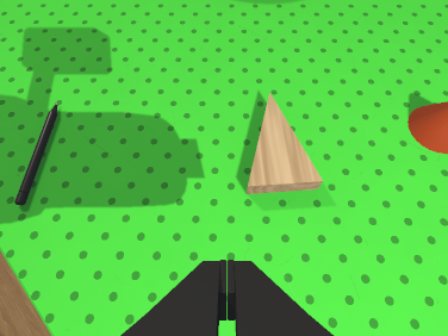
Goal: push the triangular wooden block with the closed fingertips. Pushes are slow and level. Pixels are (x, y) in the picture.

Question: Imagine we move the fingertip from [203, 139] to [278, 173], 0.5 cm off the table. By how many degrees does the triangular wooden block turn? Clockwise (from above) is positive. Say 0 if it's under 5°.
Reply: -49
